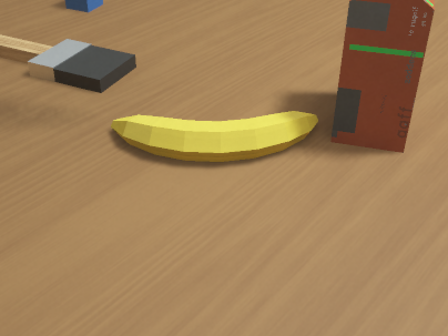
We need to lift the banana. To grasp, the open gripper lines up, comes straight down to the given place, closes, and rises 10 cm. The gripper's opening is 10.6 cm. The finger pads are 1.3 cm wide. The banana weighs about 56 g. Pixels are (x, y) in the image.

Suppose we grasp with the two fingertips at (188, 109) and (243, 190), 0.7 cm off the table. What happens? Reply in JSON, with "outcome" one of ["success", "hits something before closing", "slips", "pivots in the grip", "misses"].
{"outcome": "success"}
